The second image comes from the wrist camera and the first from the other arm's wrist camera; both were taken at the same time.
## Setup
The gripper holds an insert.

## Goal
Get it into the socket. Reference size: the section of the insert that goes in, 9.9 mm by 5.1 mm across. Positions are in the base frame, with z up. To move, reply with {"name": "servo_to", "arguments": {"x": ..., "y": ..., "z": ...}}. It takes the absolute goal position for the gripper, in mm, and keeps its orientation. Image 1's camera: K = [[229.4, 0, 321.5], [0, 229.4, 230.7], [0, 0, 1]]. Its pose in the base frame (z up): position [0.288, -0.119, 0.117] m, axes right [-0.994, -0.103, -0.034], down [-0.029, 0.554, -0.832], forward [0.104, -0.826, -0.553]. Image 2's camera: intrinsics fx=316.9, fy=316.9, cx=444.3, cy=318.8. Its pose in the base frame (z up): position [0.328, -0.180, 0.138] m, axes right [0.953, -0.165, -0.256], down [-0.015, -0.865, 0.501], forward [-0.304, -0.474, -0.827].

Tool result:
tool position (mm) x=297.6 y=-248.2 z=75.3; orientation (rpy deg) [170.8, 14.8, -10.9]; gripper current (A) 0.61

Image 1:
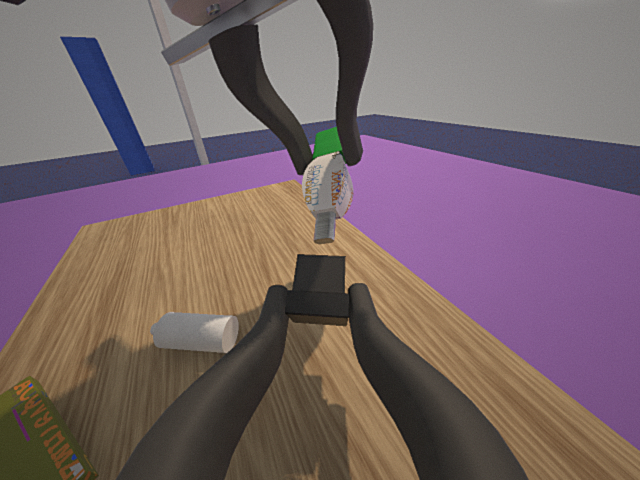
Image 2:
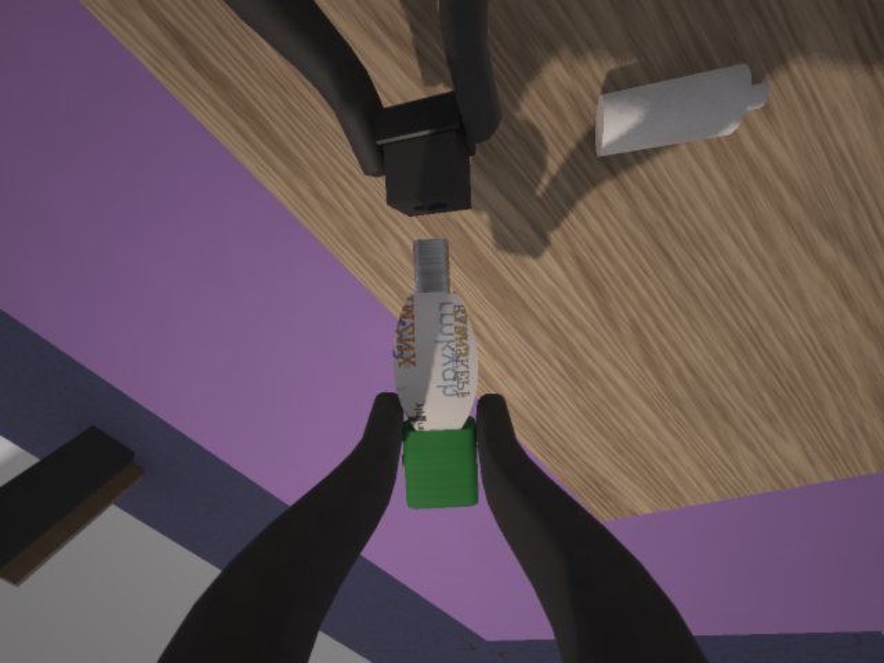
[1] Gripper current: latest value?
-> 0.61 A
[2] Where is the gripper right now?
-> x=297.6 y=-248.2 z=75.3
